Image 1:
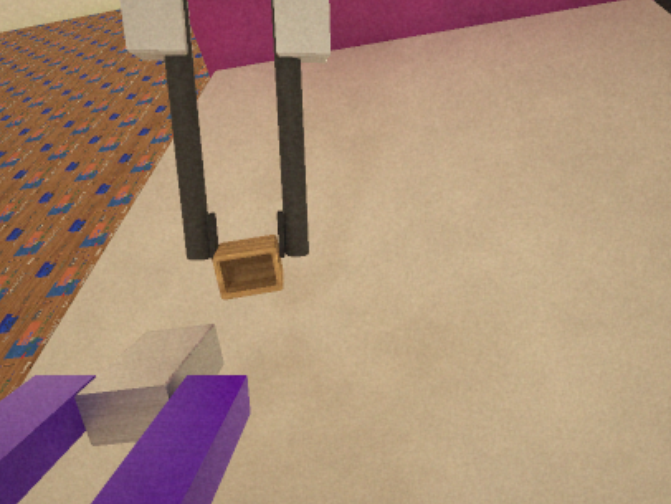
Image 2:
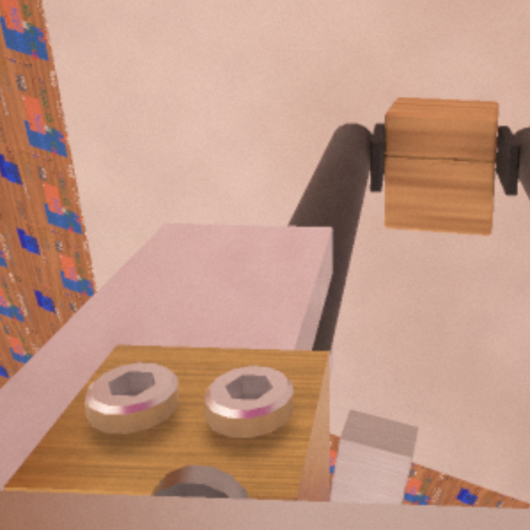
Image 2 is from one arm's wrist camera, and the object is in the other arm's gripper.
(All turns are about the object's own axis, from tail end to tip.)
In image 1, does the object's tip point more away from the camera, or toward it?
away
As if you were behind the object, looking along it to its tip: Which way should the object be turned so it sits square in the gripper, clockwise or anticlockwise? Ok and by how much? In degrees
7° clockwise
